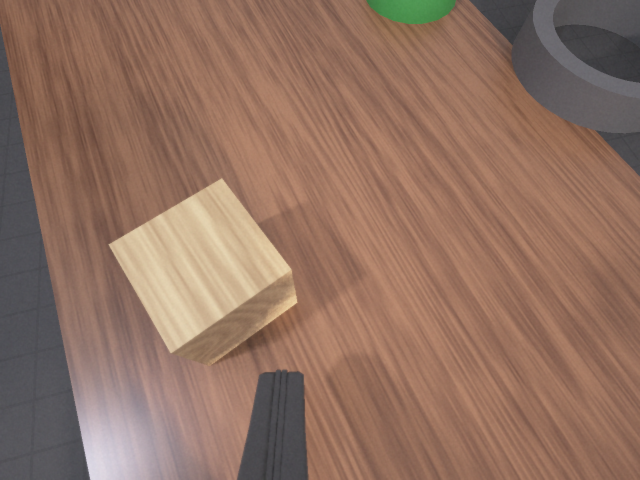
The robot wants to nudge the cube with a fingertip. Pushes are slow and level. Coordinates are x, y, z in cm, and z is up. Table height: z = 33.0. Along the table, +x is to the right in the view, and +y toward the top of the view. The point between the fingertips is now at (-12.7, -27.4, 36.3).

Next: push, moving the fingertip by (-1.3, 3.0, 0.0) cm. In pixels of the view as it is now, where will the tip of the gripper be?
(249, 288)

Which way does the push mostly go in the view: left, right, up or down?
up

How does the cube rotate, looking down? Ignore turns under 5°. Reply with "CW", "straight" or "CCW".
CCW
